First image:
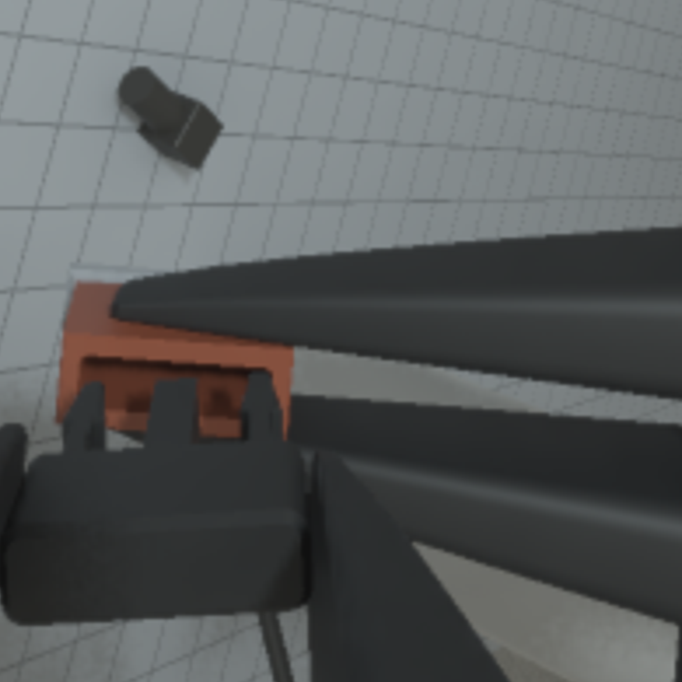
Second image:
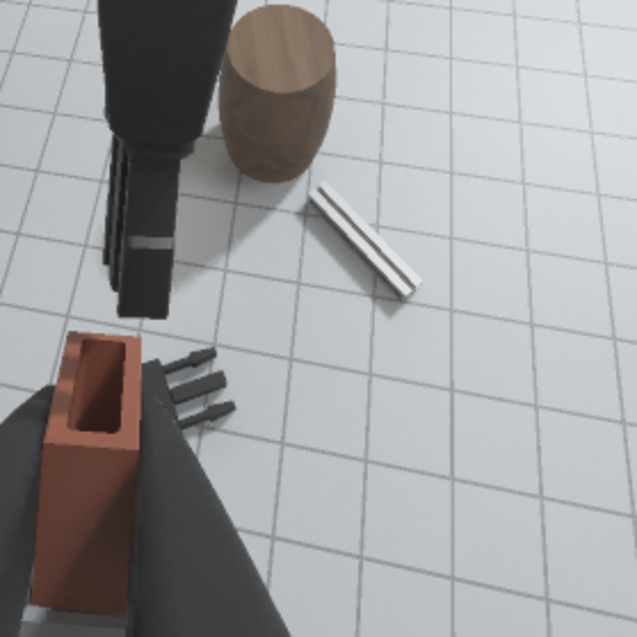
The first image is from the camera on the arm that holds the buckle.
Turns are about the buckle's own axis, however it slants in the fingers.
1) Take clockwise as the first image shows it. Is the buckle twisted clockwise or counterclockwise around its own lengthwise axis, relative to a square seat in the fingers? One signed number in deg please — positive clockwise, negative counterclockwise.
-8
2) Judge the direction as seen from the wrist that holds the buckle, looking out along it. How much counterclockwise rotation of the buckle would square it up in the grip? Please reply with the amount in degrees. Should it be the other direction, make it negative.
-8
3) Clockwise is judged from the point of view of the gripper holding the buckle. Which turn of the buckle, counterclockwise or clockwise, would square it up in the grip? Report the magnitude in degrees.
clockwise, 8°
